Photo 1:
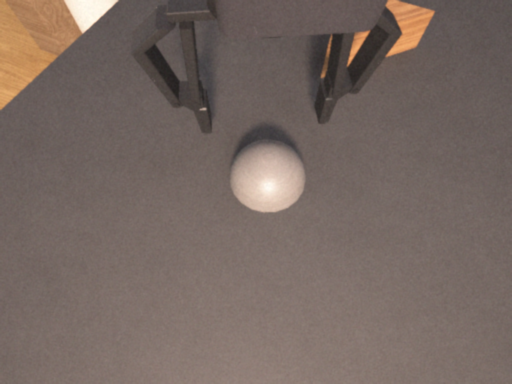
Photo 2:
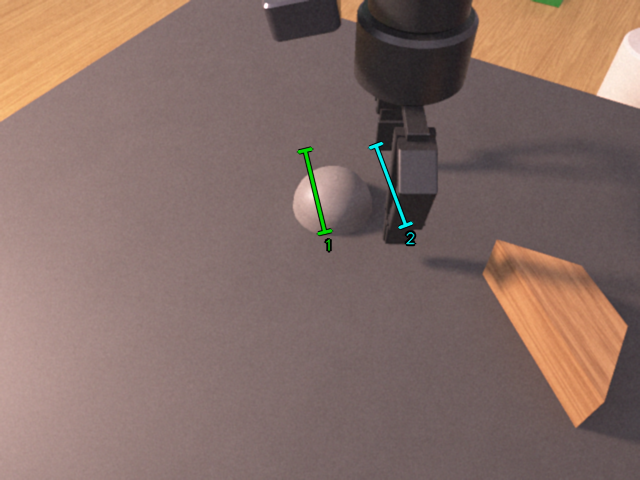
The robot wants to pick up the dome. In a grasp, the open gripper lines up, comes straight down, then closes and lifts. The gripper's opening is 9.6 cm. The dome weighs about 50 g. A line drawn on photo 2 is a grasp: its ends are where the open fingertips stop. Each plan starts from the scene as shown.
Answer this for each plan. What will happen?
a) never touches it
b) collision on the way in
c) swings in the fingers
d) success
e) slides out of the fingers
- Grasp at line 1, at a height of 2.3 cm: e
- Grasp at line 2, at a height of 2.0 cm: a
